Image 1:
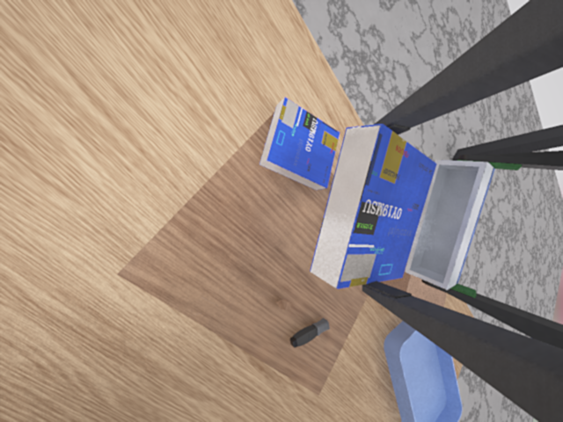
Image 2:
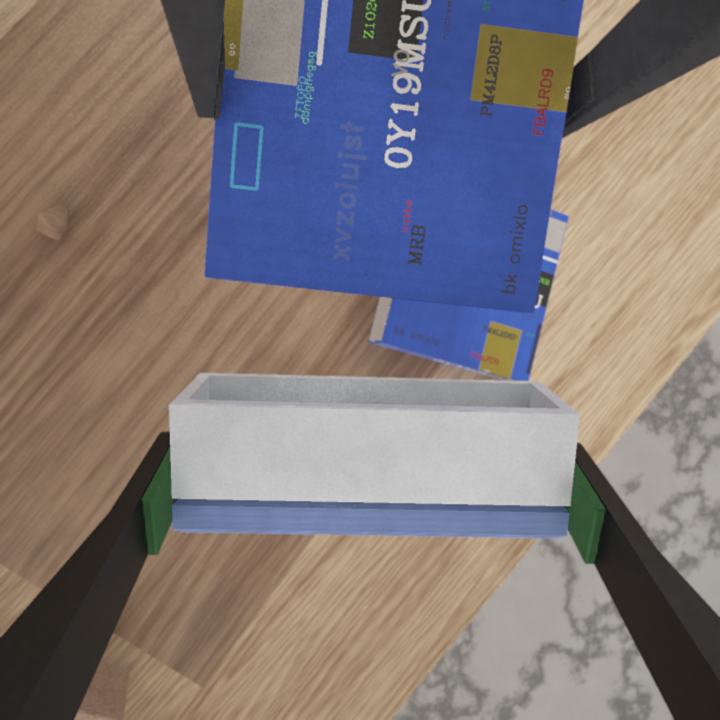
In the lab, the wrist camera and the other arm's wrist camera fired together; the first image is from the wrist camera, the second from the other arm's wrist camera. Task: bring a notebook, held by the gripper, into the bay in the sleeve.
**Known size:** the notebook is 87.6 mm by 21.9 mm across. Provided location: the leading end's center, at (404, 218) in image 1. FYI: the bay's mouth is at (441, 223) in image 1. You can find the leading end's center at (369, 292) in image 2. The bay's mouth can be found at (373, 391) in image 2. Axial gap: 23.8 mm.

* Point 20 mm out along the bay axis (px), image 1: (432, 223)
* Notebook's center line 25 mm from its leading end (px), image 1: (389, 215)
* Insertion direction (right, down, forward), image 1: [0.78, 0.03, 0.62]
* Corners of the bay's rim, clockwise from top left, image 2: (209, 375), (531, 383), (560, 408), (187, 399)
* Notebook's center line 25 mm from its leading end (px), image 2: (379, 201)
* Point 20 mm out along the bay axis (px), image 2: (376, 314)
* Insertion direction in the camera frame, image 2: [-0.03, 0.98, 0.20]
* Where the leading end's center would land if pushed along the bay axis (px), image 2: (366, 374)
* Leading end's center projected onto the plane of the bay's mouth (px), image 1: (416, 219)
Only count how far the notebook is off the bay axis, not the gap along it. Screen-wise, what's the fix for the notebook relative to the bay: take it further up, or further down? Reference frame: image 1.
Take it further down on the screen.
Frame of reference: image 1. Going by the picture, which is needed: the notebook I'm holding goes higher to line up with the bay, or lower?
lower
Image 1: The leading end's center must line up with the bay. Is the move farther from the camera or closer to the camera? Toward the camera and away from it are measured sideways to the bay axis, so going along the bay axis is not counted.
Closer
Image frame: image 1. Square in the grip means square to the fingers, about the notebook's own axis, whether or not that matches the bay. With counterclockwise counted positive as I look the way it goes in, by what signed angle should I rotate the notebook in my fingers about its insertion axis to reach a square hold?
14°
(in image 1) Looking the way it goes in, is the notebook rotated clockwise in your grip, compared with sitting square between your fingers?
Yes
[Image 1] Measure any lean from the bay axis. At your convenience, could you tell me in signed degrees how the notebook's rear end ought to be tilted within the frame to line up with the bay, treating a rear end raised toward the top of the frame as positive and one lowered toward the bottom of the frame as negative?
-5°
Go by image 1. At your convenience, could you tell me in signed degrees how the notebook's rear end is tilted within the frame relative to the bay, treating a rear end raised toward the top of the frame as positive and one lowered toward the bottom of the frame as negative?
+5°
